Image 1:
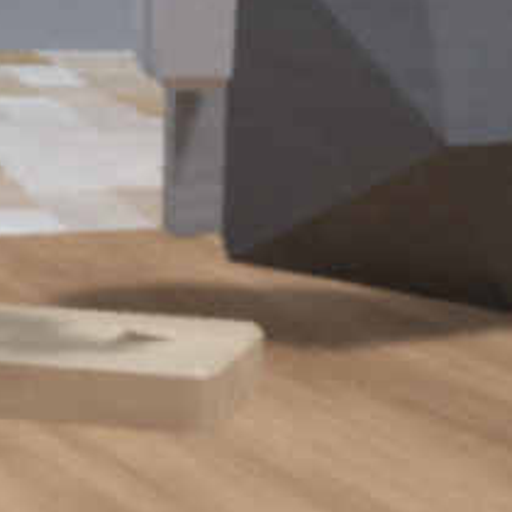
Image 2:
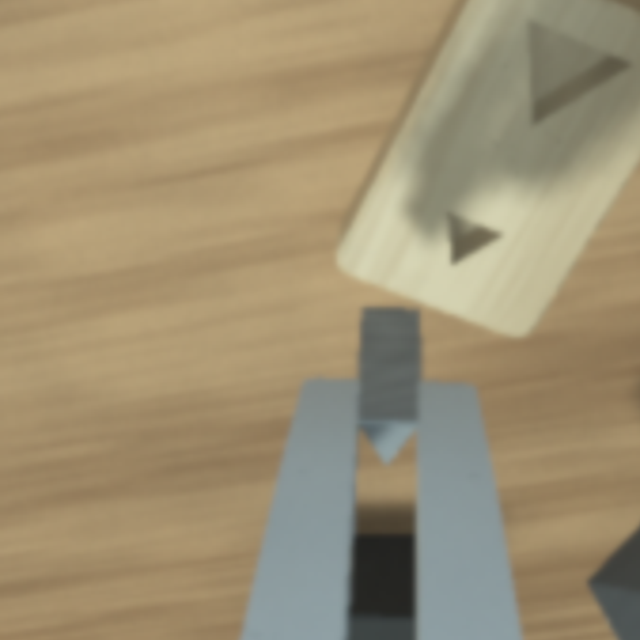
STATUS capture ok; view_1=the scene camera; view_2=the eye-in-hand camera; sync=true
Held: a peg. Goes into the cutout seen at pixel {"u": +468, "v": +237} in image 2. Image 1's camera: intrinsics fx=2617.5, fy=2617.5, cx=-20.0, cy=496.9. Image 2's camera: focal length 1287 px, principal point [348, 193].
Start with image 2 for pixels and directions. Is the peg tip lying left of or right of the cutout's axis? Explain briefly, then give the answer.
Tip at [390, 320], cutout at [468, 237]
Gap along the axis ≈ 16.4 mm
Pushed straight in, it lands at [390, 258]
Its miss has a component of 79.1 px left
Scale that way ≈ 6.51 px/mm
Offset = 79.1 / 6.51 = 12.2 mm
So: left

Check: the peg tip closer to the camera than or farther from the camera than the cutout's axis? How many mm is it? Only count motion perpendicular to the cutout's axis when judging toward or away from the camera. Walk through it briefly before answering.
Image 2: tip at [390, 320], cutout at [468, 237]
Image 1: tip at [184, 233], cutout at [137, 338]
Let g be the gap along the axis, d the offset away from image 2's camera, and s the offset to the right in image 2
s ≈ -12.2 mm
In image 2 it looks 10.6 mm out along the axis: 0.53 g + 0.85 d + 0.05 s = 10.6
In image 1 it looks 13.9 mm out along the axis: 0.98 g + 0.05 d + 0.19 s = 13.9
Solving: g = 16.4 mm, d = 3.0 mm
So: farther, 3.0 mm

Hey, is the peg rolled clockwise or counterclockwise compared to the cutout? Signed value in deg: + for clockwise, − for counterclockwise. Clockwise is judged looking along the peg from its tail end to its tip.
-23
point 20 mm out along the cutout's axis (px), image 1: [141, 193]
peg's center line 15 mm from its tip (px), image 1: [187, 119]
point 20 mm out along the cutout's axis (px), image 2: [476, 312]
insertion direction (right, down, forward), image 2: [0.02, -0.49, 0.87]
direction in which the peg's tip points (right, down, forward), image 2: [0.04, -0.49, 0.87]
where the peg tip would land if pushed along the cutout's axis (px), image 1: [181, 355]

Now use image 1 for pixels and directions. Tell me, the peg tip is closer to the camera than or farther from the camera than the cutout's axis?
closer

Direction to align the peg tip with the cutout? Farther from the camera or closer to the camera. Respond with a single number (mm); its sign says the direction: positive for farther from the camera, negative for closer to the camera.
11.0
